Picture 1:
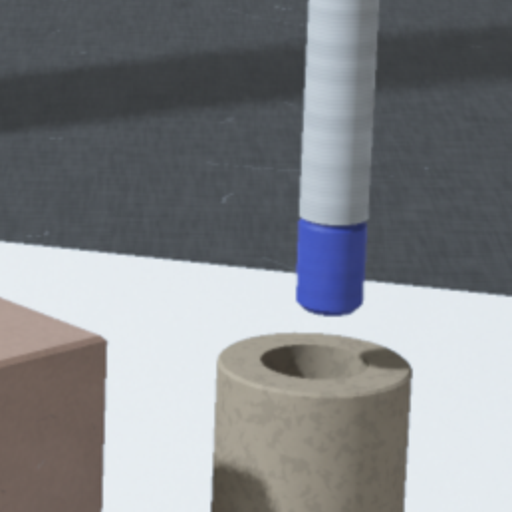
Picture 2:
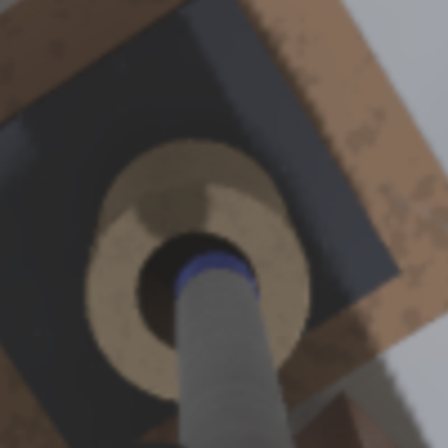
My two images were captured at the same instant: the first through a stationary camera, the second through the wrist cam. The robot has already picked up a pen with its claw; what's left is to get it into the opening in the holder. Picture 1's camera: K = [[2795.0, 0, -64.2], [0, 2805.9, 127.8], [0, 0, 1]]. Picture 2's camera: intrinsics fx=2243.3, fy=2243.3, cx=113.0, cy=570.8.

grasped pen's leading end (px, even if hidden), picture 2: (215, 291)
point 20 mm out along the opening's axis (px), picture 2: (199, 325)
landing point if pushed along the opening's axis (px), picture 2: (214, 279)
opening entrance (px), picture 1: (314, 361)
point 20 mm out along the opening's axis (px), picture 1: (322, 204)

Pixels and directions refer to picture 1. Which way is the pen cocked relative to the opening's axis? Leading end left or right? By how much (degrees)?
0°

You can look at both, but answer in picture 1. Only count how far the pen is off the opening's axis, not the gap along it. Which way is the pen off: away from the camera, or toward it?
toward
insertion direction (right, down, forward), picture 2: [0.02, -0.28, 0.96]
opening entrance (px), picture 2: (197, 293)

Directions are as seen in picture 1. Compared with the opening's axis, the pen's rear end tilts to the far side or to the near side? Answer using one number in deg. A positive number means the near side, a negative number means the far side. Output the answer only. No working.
0
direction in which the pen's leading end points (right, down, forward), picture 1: [-0.01, 0.97, 0.24]
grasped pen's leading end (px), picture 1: (329, 308)
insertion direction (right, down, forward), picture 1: [-0.01, 0.97, 0.24]
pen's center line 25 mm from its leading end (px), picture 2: (221, 334)
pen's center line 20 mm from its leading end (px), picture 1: (336, 149)
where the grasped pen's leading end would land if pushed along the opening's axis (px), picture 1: (326, 367)
